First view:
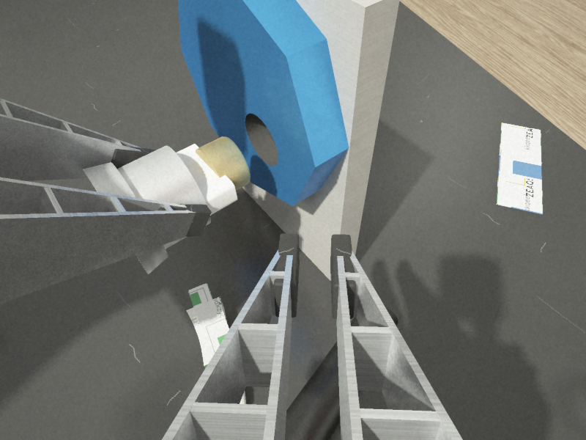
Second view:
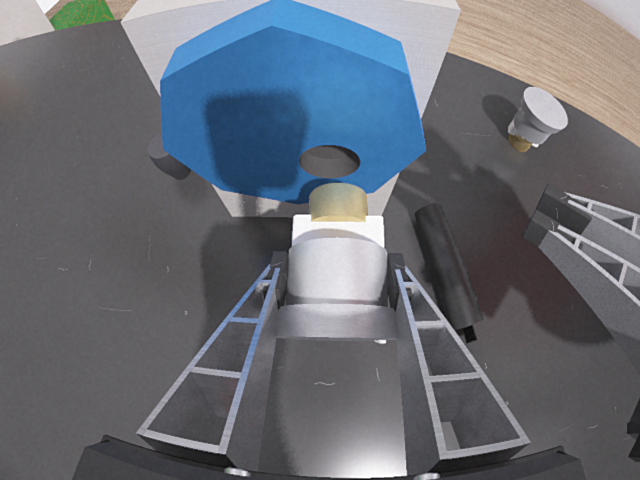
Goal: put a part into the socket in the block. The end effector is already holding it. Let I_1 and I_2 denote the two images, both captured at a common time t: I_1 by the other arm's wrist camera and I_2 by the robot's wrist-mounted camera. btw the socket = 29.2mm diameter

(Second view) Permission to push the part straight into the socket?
Not yet. Shift the part 4 mm left. Then push it straight in.
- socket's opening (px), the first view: (261,140)
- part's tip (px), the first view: (236,160)
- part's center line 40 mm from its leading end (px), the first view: (162,199)
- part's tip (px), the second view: (338,196)
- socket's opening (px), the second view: (329,162)
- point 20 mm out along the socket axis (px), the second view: (328,200)
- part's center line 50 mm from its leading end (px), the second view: (336,309)
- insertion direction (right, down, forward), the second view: [0.03, -0.94, 0.33]
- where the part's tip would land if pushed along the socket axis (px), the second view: (338,162)
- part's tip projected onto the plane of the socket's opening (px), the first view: (265,144)
